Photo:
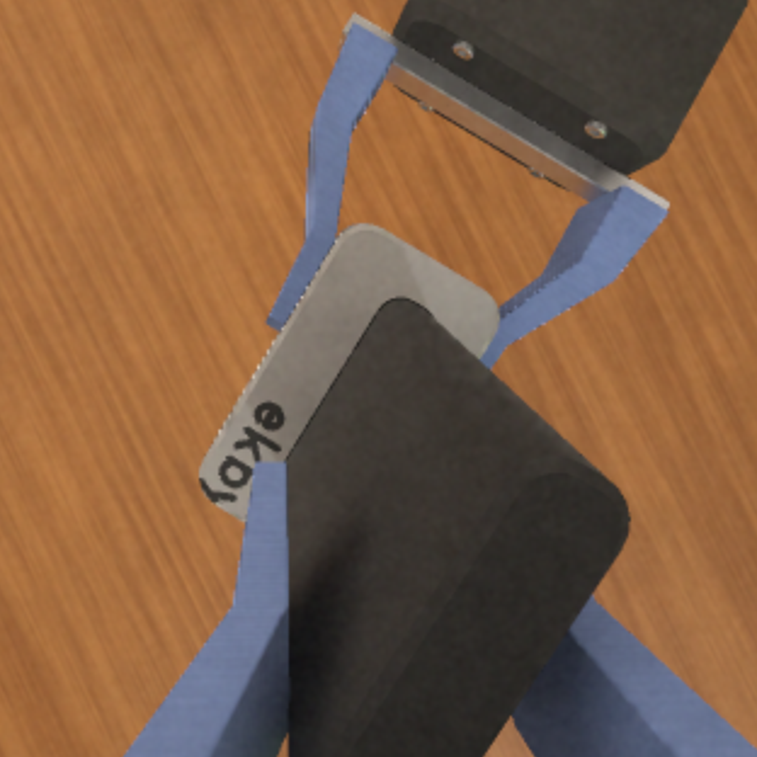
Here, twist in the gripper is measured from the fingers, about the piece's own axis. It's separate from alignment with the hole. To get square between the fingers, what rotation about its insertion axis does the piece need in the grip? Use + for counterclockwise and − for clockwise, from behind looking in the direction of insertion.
32°
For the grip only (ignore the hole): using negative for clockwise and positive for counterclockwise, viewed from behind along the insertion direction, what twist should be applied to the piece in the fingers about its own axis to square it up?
32°
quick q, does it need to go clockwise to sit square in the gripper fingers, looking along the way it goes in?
no
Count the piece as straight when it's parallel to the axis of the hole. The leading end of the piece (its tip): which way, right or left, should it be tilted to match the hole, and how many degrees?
Right, 4°
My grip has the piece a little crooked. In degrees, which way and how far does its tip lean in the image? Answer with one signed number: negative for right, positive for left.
4°
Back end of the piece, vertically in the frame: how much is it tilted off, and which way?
3°, down
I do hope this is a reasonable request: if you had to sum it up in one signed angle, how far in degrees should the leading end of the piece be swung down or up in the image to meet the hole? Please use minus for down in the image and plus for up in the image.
-3°
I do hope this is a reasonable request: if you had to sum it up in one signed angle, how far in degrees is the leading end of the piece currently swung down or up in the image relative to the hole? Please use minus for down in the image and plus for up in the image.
+3°
